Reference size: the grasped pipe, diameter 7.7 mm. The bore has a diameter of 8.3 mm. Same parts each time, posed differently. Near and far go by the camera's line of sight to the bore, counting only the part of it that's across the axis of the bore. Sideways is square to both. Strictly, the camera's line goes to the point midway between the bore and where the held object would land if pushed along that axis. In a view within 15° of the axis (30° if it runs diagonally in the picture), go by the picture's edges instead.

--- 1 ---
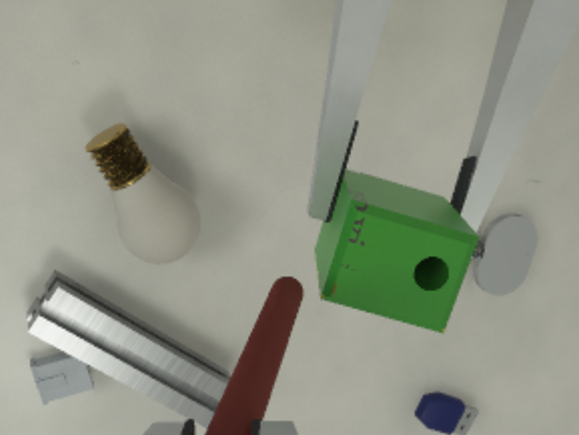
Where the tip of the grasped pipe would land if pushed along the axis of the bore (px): [287, 290]

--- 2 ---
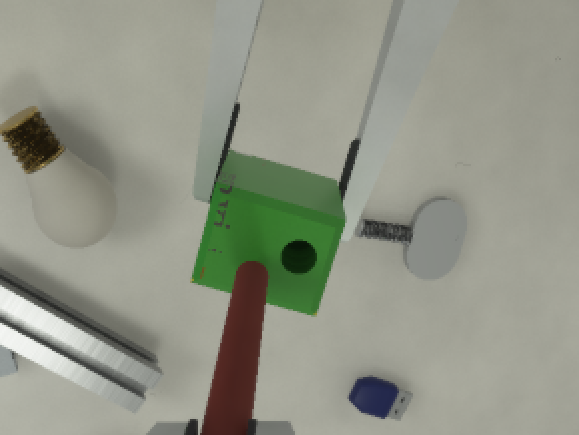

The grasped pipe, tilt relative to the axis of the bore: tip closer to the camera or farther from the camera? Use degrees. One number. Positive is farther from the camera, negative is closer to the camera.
-2

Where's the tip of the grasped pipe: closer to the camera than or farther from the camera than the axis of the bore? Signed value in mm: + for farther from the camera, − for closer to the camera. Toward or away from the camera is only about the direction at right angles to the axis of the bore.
+4.5
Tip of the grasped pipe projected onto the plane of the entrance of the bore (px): [253, 272]

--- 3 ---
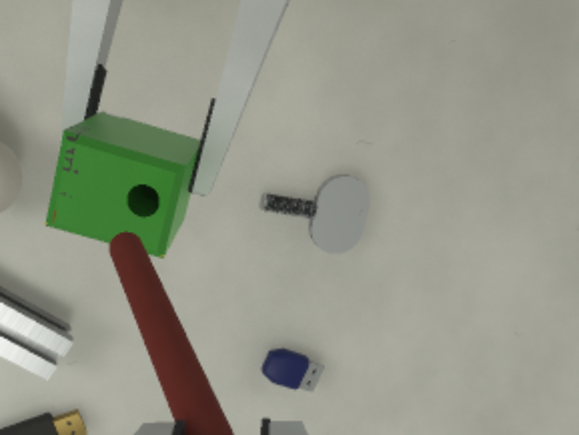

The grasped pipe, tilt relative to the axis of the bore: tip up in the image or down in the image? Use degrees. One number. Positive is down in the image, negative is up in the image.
-9

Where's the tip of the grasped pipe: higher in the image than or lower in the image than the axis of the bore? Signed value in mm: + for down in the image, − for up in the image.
+5.4
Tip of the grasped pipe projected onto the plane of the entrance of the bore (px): [144, 222]

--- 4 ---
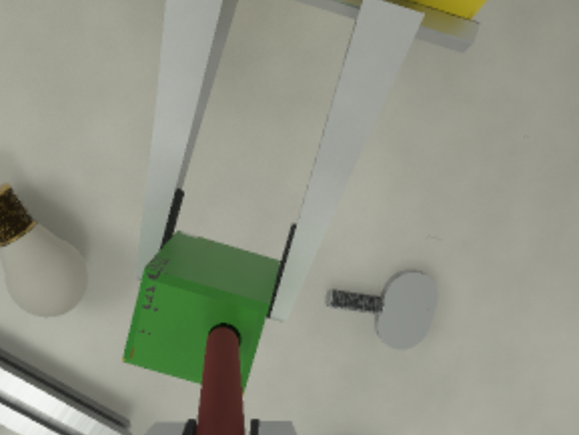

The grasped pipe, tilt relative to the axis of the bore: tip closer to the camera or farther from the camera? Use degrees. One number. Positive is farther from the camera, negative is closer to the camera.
+8

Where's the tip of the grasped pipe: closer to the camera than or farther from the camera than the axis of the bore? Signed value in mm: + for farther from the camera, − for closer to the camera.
0.0
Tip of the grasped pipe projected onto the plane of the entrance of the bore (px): [224, 339]

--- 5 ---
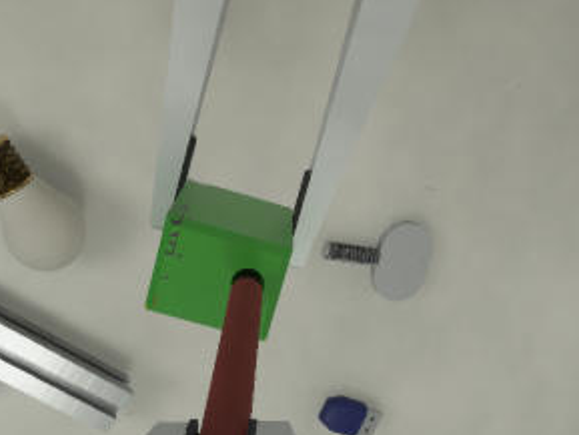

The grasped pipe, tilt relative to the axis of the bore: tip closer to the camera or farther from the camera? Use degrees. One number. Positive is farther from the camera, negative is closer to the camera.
0

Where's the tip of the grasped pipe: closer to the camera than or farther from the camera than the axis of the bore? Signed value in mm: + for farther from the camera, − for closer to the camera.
0.0
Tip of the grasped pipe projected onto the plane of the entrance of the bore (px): [247, 284]
